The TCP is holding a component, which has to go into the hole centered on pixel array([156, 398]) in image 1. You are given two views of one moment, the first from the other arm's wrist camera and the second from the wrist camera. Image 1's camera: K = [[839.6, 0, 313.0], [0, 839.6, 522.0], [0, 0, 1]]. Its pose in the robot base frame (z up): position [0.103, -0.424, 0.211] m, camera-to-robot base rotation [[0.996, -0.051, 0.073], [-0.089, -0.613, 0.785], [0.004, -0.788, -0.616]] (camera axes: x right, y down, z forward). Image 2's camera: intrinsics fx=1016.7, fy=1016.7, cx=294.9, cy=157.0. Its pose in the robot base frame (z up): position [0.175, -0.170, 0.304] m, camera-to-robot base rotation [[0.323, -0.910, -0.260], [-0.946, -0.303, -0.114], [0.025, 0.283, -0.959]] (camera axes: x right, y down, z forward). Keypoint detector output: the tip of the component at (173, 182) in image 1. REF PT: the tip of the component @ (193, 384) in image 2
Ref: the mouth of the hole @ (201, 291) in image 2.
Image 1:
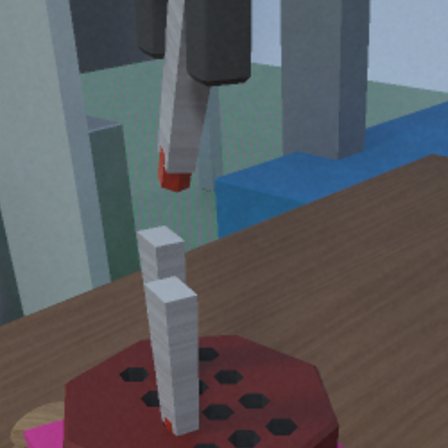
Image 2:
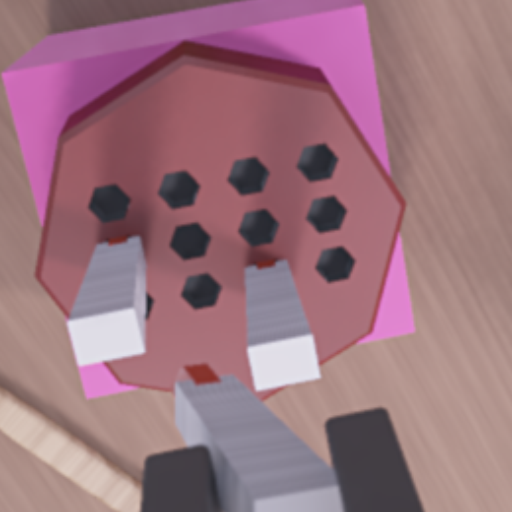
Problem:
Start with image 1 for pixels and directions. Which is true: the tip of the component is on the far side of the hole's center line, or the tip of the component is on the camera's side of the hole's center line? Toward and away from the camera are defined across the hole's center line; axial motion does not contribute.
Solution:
far side
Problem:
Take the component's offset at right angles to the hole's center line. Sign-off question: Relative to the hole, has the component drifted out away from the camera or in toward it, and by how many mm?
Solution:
Out away from the camera, 4.0 mm
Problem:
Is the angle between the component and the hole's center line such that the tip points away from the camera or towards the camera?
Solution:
away
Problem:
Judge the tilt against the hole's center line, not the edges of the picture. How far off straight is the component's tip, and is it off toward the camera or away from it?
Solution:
15°, away from the camera
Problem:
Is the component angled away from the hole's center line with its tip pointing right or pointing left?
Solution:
left
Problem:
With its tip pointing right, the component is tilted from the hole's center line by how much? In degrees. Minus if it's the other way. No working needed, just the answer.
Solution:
-9
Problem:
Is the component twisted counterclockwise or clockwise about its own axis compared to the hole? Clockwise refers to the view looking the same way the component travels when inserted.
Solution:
clockwise
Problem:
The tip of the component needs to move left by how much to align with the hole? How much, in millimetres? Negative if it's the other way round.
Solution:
9.8
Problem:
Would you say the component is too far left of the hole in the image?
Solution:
No
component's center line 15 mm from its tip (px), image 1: (179, 131)
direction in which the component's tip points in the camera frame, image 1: [-0.24, 0.57, 0.79]
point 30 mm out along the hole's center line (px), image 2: (202, 347)
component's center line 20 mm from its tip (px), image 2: (228, 430)
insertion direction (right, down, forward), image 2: [-0.10, -0.27, 0.96]
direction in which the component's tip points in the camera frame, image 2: [-0.37, -0.16, 0.92]
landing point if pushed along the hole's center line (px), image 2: (193, 251)
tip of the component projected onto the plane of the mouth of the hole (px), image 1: (186, 390)
